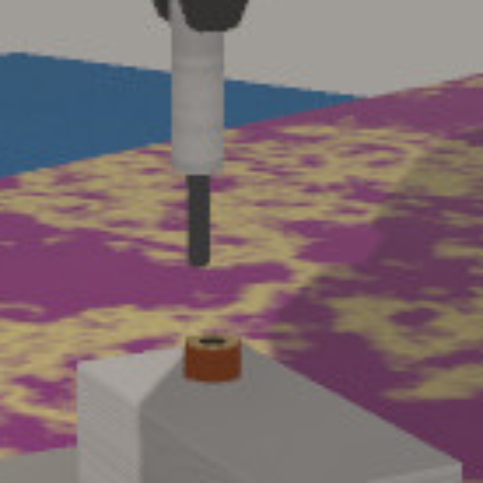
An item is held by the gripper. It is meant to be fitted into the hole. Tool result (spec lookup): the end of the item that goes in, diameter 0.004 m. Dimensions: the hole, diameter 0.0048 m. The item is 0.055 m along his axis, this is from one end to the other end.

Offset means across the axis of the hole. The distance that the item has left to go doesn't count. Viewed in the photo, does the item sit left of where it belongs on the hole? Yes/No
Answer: Yes

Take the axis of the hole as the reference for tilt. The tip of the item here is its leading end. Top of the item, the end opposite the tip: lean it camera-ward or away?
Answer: Away
